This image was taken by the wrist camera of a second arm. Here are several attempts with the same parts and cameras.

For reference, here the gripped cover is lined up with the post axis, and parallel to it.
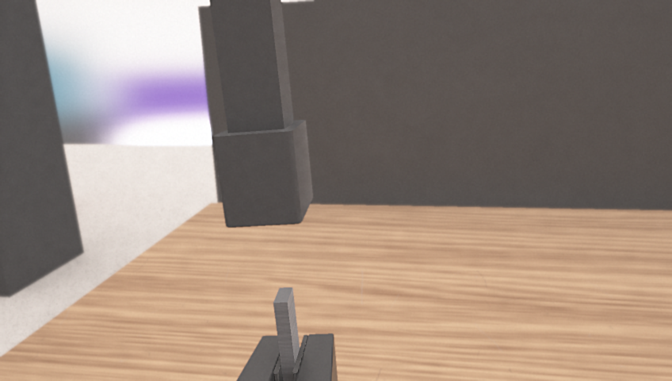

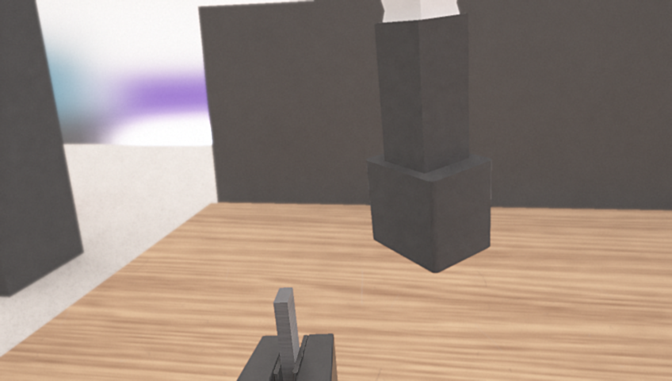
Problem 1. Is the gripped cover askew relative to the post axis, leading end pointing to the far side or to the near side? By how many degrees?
6.6° to the far side
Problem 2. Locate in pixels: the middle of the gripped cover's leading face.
(429, 243)
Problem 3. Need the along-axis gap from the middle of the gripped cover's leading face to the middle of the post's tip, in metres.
0.0116

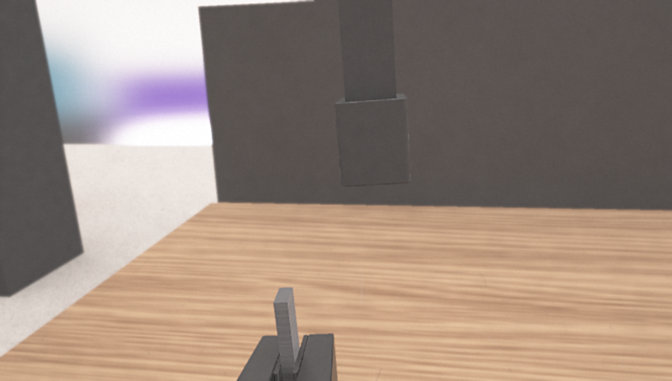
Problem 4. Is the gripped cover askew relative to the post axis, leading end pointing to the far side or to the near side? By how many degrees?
0.2° to the far side
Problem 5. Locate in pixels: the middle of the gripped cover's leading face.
(375, 175)
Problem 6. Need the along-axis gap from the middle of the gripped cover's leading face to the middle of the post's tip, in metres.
0.0221

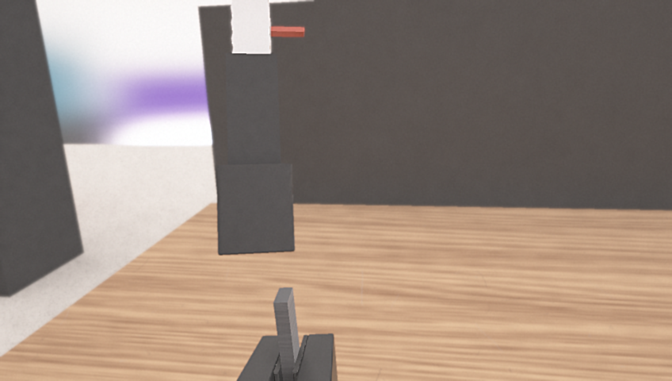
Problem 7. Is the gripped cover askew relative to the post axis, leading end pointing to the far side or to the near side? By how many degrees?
20.8° to the near side
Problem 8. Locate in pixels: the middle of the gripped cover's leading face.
(257, 253)
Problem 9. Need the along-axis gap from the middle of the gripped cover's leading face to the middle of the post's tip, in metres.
0.0101

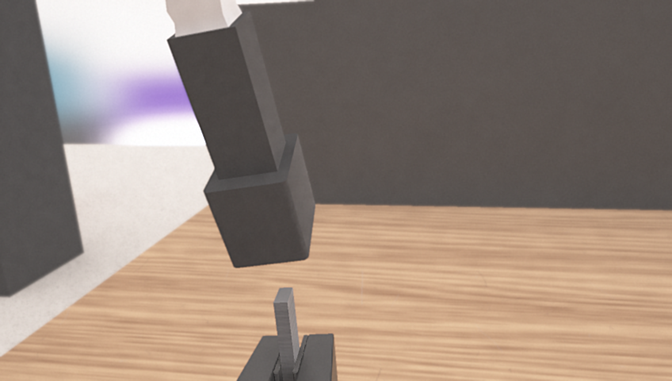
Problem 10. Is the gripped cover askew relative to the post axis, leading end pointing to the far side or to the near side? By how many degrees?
16.3° to the far side
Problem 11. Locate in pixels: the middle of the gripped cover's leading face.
(277, 234)
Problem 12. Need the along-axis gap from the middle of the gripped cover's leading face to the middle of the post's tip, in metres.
0.0148
